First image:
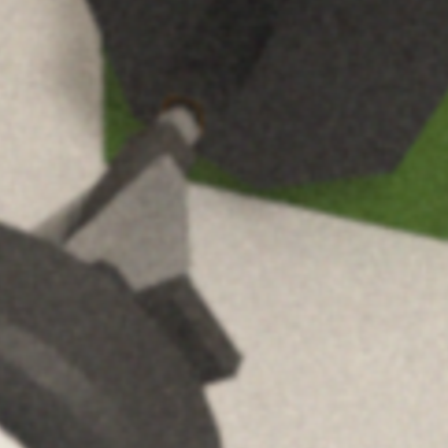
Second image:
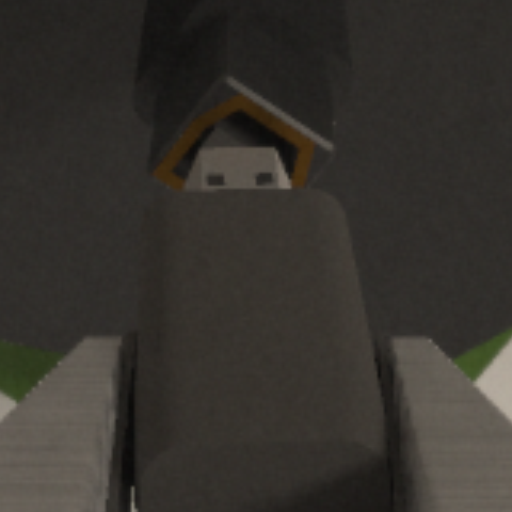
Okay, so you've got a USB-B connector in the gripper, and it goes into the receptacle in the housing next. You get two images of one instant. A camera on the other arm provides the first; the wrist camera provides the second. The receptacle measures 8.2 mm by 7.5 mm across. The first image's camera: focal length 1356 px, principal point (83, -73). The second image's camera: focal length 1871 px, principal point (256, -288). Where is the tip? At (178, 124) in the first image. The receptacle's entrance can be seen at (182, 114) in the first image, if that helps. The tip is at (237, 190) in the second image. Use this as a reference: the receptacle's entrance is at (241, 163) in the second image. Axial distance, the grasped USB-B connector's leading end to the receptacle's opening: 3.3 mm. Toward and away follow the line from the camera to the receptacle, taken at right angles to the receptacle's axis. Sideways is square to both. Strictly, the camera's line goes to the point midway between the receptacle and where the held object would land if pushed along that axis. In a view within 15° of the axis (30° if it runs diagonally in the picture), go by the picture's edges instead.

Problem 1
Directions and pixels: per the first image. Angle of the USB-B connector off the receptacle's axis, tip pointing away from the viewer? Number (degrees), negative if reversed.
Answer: 3
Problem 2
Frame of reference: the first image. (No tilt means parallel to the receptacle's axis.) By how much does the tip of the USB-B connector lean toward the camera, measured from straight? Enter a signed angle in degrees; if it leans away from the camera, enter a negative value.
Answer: -3°
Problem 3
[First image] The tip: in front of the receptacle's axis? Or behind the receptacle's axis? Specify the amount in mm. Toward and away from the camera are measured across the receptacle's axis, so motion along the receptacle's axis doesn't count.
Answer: behind, 0.5 mm
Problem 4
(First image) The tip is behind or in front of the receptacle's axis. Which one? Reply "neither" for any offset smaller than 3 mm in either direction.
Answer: neither
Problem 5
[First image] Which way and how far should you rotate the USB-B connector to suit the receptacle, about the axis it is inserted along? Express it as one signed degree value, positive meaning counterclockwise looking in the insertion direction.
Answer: -36°
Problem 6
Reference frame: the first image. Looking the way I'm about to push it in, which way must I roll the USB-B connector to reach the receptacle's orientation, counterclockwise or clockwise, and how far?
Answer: Clockwise, 36°.
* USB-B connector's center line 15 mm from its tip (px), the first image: (157, 155)
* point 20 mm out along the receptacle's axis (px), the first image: (154, 160)
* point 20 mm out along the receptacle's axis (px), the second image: (239, 305)
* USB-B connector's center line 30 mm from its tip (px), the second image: (255, 415)
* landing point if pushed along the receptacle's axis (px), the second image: (237, 170)
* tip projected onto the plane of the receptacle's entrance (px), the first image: (183, 116)
